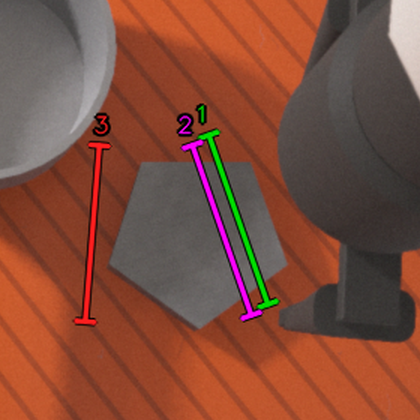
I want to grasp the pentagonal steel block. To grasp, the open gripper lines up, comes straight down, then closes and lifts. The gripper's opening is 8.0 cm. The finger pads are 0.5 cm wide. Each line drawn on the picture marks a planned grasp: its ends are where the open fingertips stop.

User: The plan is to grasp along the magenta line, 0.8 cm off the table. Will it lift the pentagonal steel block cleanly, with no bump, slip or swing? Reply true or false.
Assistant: true
